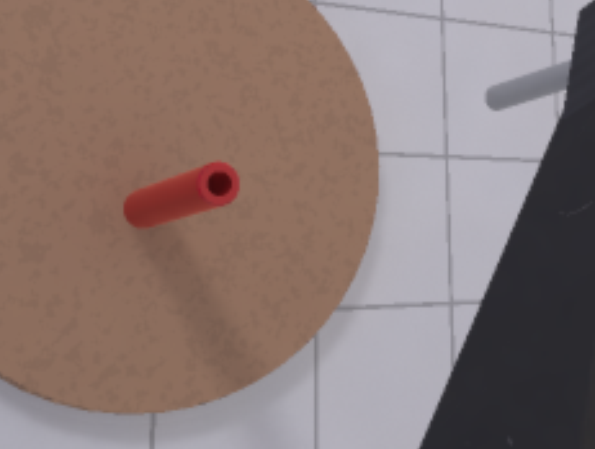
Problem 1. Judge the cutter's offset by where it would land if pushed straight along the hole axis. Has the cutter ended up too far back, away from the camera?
Yes
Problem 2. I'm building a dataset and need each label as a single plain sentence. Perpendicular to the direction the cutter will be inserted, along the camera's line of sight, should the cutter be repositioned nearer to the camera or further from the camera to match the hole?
It should be repositioned nearer to the camera.
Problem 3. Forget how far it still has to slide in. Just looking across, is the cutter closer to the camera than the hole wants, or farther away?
farther away
